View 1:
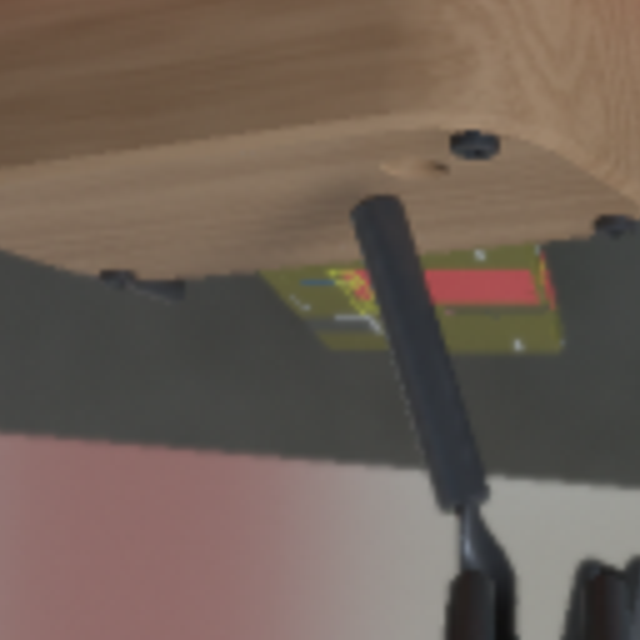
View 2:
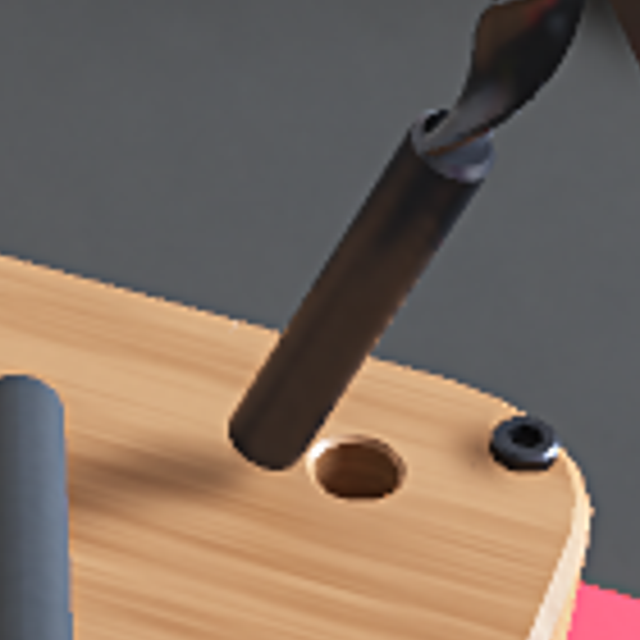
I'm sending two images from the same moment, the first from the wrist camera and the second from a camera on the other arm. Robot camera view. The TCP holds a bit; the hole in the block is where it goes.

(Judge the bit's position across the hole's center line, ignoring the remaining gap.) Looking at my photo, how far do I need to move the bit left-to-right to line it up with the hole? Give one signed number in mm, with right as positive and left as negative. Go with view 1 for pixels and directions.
+3.4 mm
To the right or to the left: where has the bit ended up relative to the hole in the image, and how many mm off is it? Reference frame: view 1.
To the left, 3.4 mm
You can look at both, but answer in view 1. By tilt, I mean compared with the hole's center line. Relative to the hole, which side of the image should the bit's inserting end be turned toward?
Right
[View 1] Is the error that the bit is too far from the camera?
Yes
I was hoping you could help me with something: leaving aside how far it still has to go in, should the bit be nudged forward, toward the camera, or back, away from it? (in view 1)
forward
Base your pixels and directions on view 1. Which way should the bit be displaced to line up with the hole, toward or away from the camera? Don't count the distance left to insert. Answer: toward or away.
toward
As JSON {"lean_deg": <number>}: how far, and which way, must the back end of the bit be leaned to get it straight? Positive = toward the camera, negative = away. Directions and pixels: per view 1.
{"lean_deg": -6}
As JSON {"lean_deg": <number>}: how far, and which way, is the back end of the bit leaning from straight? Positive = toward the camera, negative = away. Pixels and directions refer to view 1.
{"lean_deg": 6}
